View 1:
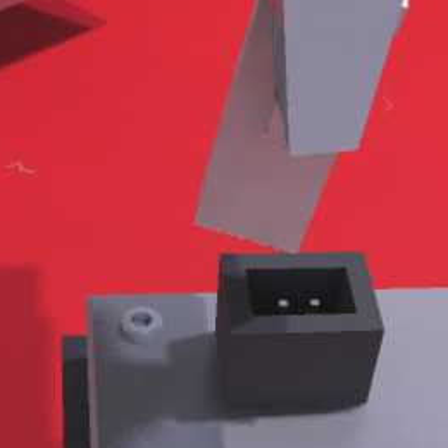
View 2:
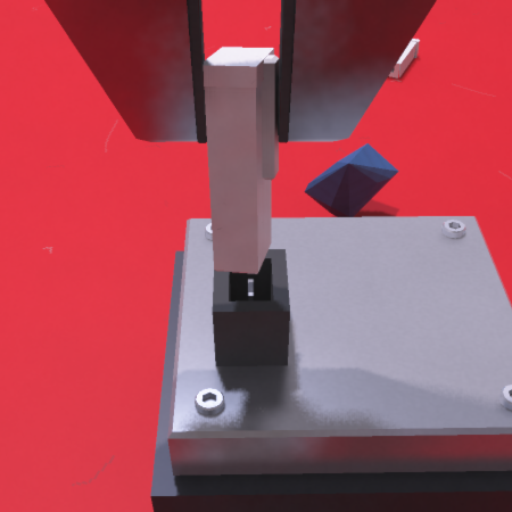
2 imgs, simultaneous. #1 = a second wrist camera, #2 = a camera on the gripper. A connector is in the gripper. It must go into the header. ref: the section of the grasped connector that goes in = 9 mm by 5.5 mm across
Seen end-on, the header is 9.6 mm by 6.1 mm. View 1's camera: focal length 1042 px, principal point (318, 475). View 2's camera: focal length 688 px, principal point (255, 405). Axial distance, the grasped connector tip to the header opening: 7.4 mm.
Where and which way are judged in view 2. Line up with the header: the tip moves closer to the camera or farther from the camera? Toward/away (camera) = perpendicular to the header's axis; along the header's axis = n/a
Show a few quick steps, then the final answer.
View 2: tip at (243, 258), header at (250, 279)
View 1: tip at (247, 221), header at (300, 291)
Let g be the gap along the axis, d the offset away from view 2's camera, and s the offset to the right in view 2
s ≈ -0.9 mm
In view 2 it looks 2.6 mm out along the axis: 0.79 g + 0.61 d = 2.6
In view 1 it looks -5.4 mm across the axis (right is positive): 0.97 d + 0.25 s = -5.4
Solving: g = 7.4 mm, d = -5.3 mm
Answer: Farther
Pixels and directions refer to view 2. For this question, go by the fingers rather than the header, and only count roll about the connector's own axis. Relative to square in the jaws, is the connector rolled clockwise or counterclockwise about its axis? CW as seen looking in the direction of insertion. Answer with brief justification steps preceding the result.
Across its tip, its midline runs from (222, 256) to (264, 259)
Square in the fingers, that would run from (222, 258) to (265, 257)
So it's rolled about 12° clockwise
Answer: Clockwise
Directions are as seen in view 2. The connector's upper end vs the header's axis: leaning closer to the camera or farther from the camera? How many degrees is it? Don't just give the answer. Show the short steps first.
If it were straight, the connector would be seen about 54° from end-on
It's seen about 66° from end-on
Its upper end leans 66 - 54 = 12° farther from the camera, so its tip points closer to the camera
Answer: 12 deg farther
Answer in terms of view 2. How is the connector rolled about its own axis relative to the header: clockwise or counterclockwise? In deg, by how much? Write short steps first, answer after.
Across its tip, its midline runs from (222, 256) to (264, 259)
Matched to the header, that would run from (222, 258) to (265, 257)
So it's rolled about 12° clockwise
Answer: 12 deg clockwise
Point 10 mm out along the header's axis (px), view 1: (313, 204)
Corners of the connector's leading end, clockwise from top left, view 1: (200, 187), (299, 217), (295, 256), (193, 226)
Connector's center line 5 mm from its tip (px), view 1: (263, 174)
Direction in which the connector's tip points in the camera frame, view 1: [-0.32, 0.60, 0.74]
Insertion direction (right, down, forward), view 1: [-0.12, 0.59, 0.80]
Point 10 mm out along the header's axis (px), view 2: (250, 216)
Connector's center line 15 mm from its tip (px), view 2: (240, 136)
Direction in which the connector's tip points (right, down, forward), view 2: [0.01, 0.80, 0.59]
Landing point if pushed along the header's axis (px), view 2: (244, 303)
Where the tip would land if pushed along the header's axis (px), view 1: (242, 285)
